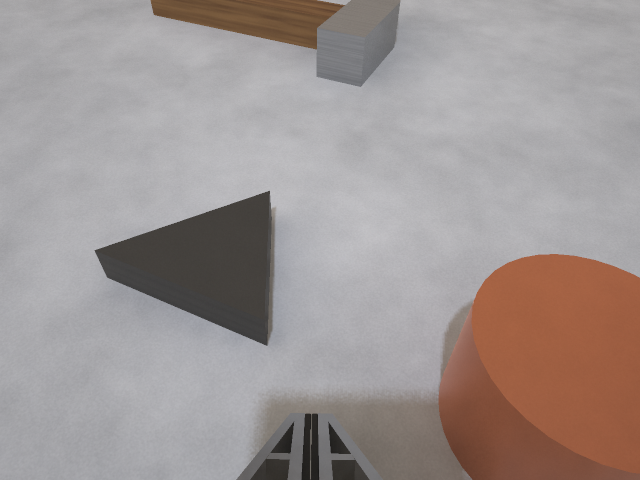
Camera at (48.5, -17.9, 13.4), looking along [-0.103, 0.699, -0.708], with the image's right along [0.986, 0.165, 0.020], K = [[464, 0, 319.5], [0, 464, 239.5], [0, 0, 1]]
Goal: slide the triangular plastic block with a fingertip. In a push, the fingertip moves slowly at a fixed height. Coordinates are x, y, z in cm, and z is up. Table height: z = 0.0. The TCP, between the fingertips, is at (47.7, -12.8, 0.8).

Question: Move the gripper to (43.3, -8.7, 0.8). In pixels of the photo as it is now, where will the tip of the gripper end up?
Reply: (206, 294)

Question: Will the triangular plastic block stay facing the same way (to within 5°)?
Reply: No.
